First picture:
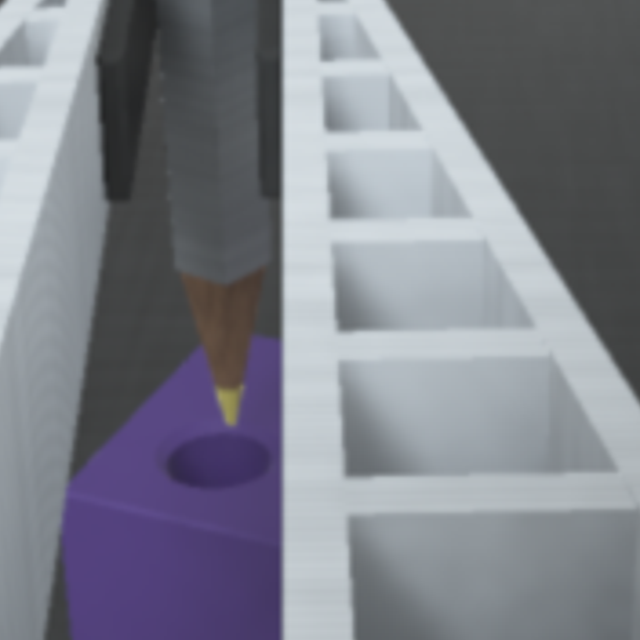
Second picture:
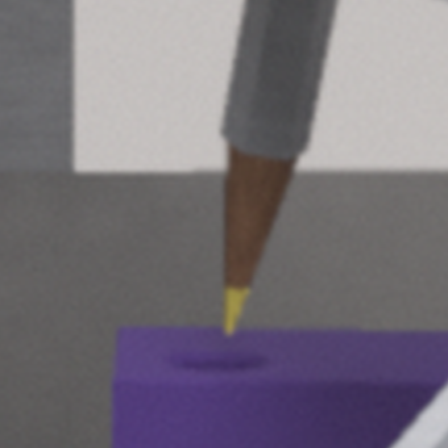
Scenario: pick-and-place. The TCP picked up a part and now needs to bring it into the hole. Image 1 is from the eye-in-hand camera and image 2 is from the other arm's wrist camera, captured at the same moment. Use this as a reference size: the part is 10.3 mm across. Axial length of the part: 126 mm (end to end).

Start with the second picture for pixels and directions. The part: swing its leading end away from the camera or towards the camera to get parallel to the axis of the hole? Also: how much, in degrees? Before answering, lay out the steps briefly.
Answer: If it were straight, the part would be seen about 80° from end-on
It's seen about 66° from end-on
Its rear end leans 80 - 66 = 14° towards the camera, so its leading end points away from the camera
So: Towards, 14°

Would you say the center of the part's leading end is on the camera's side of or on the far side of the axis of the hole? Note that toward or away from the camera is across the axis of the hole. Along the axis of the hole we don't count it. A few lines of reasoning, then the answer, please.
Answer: The second picture: leading end at (227, 331), hole at (216, 360)
The first picture: leading end at (231, 421), hole at (218, 452)
Let g be the gap along the axis, d the offset away from the second picture's camera, and s the offset to the right in the second picture
s ≈ 1.2 mm
In the second picture it looks 3.5 mm out along the axis: 0.98 g + 0.19 d = 3.5
In the first picture it looks 1.5 mm across the axis (right is positive): 0.51 d + 0.86 s = 1.5
Solving: g = 3.4 mm, d = 0.9 mm
So: Far side

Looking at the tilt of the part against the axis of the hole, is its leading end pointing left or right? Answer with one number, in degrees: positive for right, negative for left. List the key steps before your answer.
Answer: Leading end at (227, 331)
30 mm back along its center line: (272, 97)
If it were straight, that would be at (232, 79)
The difference has a component of 40.3 px right
At about 8.74 px/mm, that's 40.3 / 8.74 = 4.6 mm
Its rear end leans asin(4.6 / 30) = 9° that way, so its leading end points left
So: -9
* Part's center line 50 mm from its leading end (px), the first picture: (209, 30)
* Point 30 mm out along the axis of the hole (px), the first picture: (199, 184)
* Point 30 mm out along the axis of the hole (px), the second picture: (220, 109)
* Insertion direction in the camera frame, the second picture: [-0.06, 0.98, 0.18]
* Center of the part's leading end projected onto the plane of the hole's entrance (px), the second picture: (227, 359)
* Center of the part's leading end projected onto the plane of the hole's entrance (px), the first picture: (233, 450)
